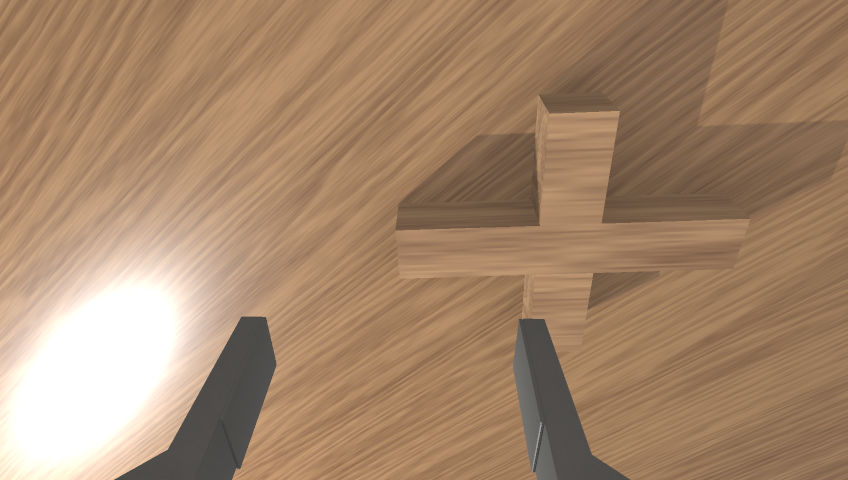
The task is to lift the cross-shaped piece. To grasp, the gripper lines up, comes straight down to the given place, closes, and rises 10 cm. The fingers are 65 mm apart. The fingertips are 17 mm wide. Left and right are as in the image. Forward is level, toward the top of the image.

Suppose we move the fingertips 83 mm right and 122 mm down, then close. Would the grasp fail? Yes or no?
No

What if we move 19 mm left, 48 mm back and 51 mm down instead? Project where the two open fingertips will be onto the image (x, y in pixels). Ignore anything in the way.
[277, 339] and [438, 340]

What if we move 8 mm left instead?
[241, 341] and [484, 343]

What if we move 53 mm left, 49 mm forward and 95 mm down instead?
[179, 64] and [352, 64]

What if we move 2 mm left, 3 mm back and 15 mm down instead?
[278, 312] and [499, 314]

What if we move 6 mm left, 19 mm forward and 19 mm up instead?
[205, 339] and [507, 341]

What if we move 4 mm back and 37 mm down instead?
[303, 269] and [499, 271]

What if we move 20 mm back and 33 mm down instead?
[307, 315] and [496, 317]
